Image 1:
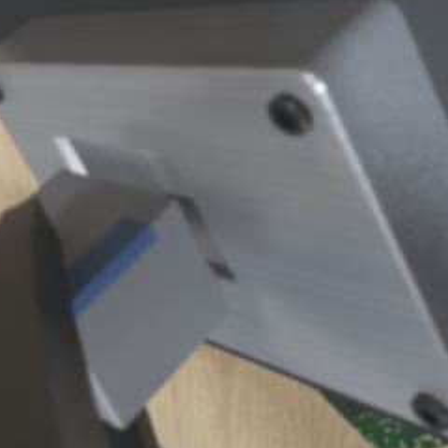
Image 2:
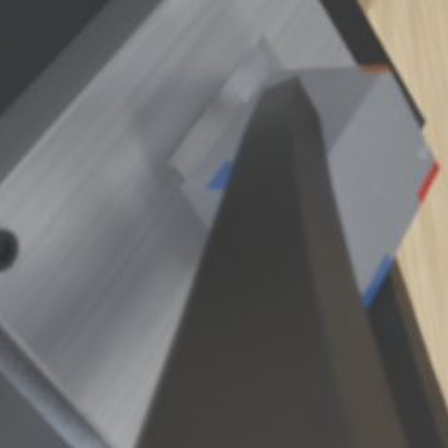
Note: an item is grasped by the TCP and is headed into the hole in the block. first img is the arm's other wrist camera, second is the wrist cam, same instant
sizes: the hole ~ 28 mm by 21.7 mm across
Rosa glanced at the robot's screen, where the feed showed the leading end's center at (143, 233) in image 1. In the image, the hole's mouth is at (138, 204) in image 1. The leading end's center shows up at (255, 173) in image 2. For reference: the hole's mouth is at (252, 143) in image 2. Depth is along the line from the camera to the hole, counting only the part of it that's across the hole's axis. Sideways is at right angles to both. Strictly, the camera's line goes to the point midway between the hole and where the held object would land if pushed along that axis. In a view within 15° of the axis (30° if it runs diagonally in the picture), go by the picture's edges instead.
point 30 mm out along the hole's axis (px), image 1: (7, 327)
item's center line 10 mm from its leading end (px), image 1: (99, 275)
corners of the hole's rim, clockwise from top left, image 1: (61, 143), (166, 160), (226, 273), (115, 240)
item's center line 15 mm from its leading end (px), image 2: (328, 178)
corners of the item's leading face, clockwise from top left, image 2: (269, 75), (319, 162), (241, 280), (181, 186)
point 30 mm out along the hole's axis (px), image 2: (398, 147)
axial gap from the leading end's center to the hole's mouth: 5.4 mm
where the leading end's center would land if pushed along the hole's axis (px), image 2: (232, 172)
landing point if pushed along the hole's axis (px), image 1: (166, 211)
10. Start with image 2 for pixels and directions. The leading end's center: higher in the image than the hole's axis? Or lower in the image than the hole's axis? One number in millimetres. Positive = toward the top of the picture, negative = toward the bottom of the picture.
-5.0
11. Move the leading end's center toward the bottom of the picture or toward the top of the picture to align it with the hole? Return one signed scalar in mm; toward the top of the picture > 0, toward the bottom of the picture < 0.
5.0
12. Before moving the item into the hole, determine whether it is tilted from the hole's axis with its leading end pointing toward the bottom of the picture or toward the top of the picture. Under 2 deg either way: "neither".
neither
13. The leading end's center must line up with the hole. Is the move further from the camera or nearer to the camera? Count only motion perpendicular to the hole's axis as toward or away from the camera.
further
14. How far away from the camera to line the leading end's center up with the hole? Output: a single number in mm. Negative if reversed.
4.6
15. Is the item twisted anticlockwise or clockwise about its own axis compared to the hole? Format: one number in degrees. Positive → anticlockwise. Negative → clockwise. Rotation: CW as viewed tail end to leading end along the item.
-3
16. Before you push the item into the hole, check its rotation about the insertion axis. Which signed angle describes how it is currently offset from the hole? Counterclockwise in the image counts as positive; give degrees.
-3°
